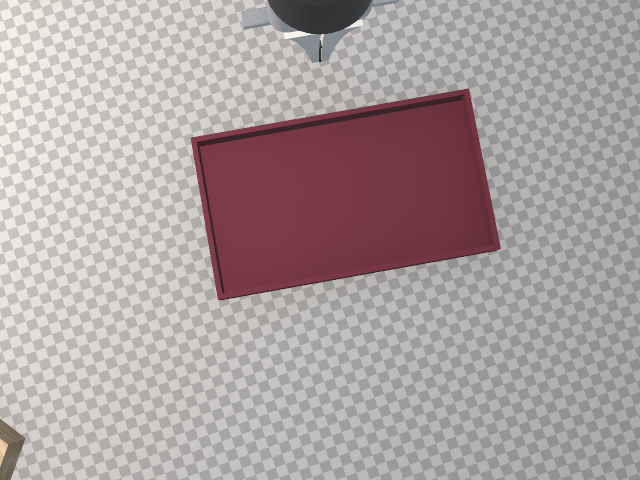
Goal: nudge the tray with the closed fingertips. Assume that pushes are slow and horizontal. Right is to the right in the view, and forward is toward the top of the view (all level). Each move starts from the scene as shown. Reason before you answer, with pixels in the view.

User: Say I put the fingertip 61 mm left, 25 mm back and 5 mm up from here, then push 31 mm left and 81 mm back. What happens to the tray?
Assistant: Center of mass: (344, 195)
Path: (241, 89) to (199, 193)
Looking along the push, its line passes 104 mm right of the center of mass.
Pushing on the right turns it counterclockwise.
Answer: It slides, and turns counterclockwise by about 15° (seen from above).

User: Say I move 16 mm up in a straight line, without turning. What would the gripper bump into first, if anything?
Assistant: Path of the gripper's tip: (319, 59) to (319, 52)
Height above the table: 8 mm to 24 mm
Nothing is in the way.
Answer: Nothing

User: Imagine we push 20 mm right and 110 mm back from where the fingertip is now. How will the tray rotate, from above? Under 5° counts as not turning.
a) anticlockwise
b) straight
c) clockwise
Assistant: Center of mass: (344, 195)
Path: (319, 59) to (345, 198)
The line of the push goes through the center of mass.
That leaves almost no lever to turn it.
Answer: b

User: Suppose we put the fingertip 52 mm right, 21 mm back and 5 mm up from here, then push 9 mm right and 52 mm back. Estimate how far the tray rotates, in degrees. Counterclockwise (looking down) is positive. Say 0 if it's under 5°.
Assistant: Center of mass: (344, 195)
Path: (386, 83) to (399, 149)
Looking along the push, its line passes 48 mm left of the center of mass.
Pushing on the left turns it clockwise.
Answer: -13

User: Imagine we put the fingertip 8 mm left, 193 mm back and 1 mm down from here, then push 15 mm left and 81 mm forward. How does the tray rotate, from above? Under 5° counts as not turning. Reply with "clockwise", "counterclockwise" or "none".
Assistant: Center of mass: (344, 195)
Path: (309, 306) to (290, 201)
Looking along the push, its line passes 41 mm left of the center of mass.
Pushing on the left turns it clockwise.
Answer: clockwise

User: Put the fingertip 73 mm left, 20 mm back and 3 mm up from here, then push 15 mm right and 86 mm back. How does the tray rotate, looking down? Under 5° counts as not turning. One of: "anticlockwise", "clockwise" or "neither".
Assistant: Center of mass: (344, 195)
Path: (226, 83) to (245, 193)
Looking along the push, its line passes 75 mm right of the center of mass.
Pushing on the right turns it counterclockwise.
Answer: anticlockwise

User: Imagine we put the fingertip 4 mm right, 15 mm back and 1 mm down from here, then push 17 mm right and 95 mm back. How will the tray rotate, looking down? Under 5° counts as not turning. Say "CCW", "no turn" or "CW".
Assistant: Center of mass: (344, 195)
Path: (324, 78) to (346, 198)
Looking along the push, its line passes 1 mm left of the center of mass.
That leaves almost no lever to turn it.
Answer: no turn

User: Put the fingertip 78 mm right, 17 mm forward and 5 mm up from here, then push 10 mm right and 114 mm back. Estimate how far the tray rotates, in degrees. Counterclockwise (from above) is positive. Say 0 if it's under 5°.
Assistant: Center of mass: (344, 195)
Path: (420, 35) to (435, 181)
Looking along the push, its line passes 70 mm left of the center of mass.
Pushing on the left turns it clockwise.
Answer: -24
